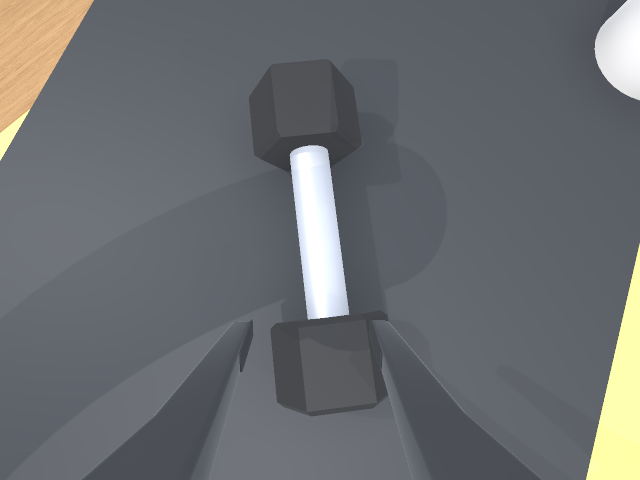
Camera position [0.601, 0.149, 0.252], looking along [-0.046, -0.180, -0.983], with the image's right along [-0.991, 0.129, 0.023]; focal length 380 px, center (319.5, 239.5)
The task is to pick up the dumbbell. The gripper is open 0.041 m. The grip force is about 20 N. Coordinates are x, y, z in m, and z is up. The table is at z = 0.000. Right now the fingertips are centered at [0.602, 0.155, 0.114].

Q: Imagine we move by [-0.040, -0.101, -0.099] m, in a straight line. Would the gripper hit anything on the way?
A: Yes.
